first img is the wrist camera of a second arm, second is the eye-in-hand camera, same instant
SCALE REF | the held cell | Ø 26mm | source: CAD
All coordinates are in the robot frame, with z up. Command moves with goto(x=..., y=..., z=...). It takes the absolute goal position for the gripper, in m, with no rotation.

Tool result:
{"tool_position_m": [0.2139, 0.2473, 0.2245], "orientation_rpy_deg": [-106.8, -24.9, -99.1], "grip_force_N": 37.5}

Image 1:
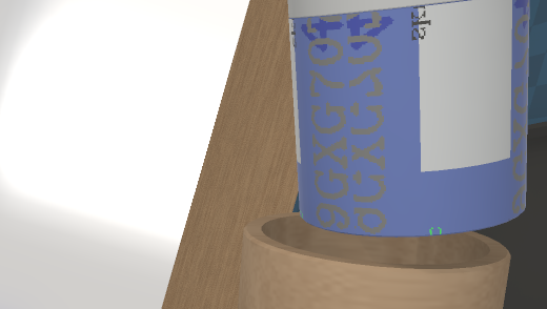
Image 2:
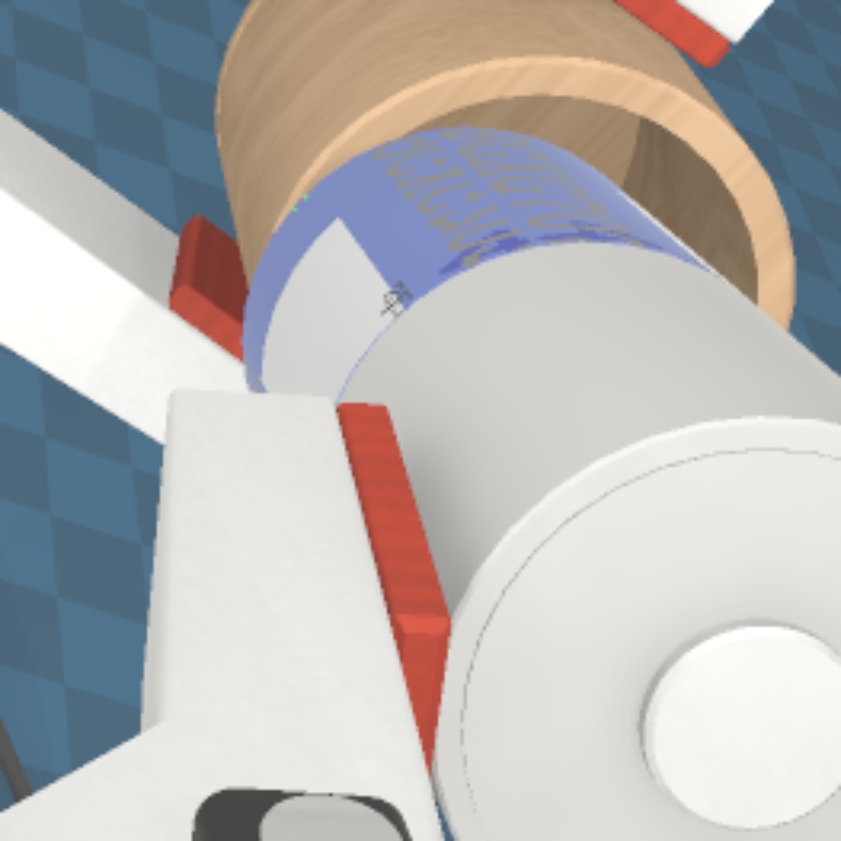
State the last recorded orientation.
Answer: [-106.8, -24.9, -99.1]
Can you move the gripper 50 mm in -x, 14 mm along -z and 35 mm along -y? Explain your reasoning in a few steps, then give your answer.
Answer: Now at [0.2139, 0.2473, 0.2245]
Move by [-0.0500, -0.0350, -0.0140]
x: 0.2139 - 0.0500 = 0.1639
y: 0.2473 - 0.0350 = 0.2123
z: 0.2245 - 0.0140 = 0.2105
Answer: goto(x=0.1639, y=0.2123, z=0.2105)
